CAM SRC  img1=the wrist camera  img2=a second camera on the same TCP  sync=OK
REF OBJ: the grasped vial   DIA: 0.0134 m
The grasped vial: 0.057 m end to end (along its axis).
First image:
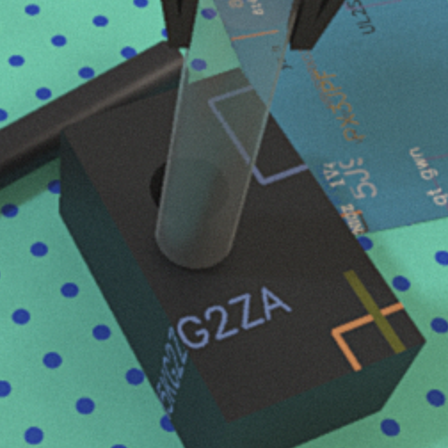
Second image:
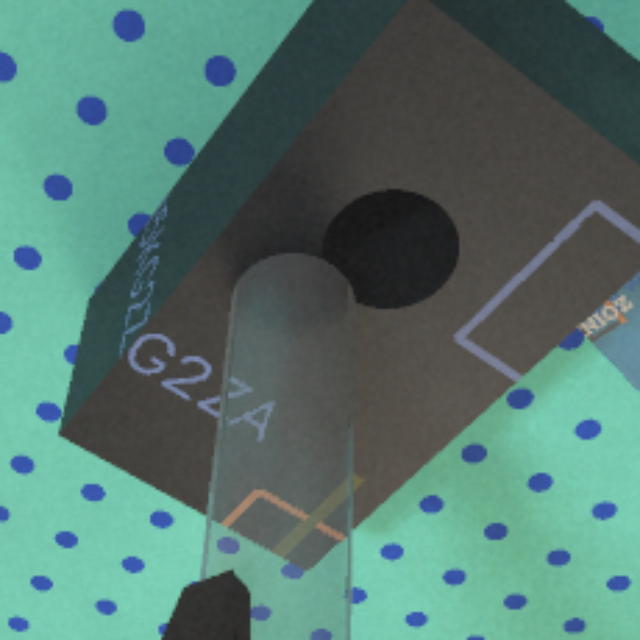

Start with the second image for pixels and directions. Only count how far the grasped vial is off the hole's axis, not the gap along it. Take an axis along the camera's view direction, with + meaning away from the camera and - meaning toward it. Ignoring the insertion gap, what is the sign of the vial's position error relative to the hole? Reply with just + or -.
+
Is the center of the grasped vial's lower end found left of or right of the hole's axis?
Left
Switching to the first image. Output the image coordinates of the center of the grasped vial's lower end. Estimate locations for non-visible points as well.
x=193, y=238
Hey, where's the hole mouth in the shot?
x=189, y=189
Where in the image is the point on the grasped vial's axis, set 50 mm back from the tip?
x=238, y=33
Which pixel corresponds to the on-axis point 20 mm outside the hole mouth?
x=204, y=116
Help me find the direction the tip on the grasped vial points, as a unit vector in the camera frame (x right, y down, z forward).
[-0.01, 0.48, 0.88]
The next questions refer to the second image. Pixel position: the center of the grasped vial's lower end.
x=293, y=301
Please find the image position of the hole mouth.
x=390, y=251
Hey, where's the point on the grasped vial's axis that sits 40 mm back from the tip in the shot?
x=276, y=563
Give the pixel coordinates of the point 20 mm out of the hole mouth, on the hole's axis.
x=392, y=368
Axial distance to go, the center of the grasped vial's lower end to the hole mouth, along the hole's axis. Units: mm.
1 mm
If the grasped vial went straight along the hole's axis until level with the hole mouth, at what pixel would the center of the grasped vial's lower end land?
x=293, y=295
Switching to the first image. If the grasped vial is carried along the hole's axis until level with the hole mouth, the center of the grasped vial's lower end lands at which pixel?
x=192, y=242
